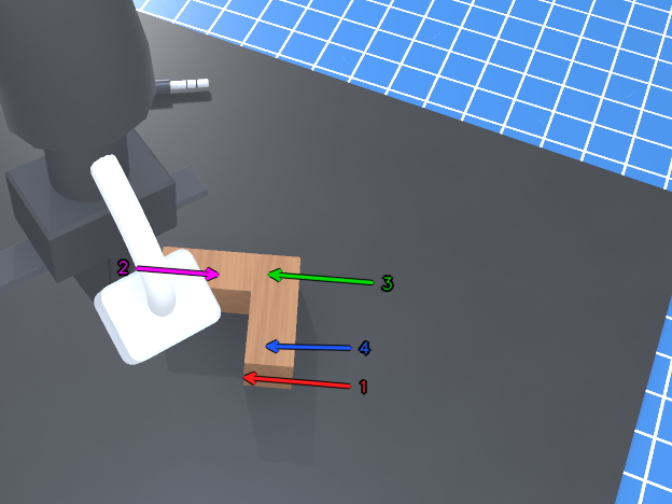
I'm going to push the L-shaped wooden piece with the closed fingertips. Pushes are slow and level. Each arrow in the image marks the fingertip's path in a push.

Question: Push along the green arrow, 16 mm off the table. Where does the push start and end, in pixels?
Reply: From [372, 282] to [270, 274]

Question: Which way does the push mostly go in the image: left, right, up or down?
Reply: left

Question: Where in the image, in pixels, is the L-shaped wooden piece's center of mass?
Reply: [244, 303]

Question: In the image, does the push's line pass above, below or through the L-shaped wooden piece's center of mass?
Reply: Above it

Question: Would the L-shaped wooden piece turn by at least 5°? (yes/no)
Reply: yes
